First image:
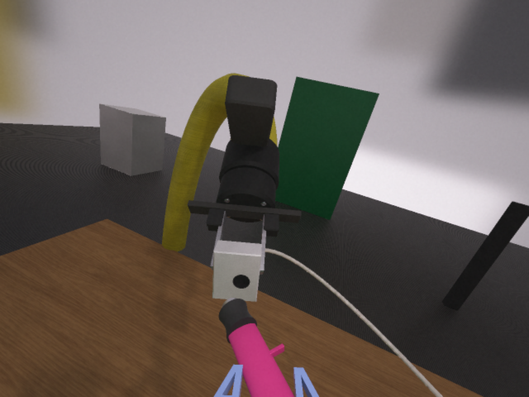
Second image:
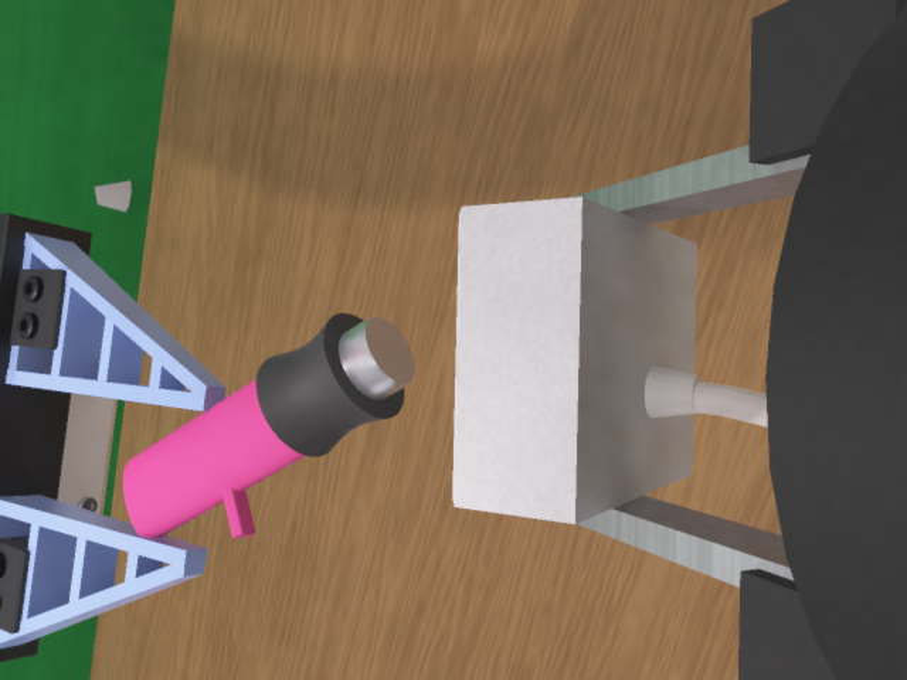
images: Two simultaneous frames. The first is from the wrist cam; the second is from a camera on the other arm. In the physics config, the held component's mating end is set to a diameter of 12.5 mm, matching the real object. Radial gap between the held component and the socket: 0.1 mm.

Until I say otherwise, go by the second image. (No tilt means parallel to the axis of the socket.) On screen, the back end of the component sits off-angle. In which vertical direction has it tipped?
Down
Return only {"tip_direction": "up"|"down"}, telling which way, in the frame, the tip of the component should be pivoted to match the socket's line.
{"tip_direction": "down"}
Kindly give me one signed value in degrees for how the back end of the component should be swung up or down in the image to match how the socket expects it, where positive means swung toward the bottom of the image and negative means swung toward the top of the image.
-28°
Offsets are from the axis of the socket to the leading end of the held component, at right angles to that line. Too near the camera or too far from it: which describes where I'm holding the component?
Too near the camera.
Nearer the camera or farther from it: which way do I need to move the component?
Farther from it.
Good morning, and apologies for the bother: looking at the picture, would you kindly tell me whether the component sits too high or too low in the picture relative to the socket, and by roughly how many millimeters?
Too high, by 5 mm
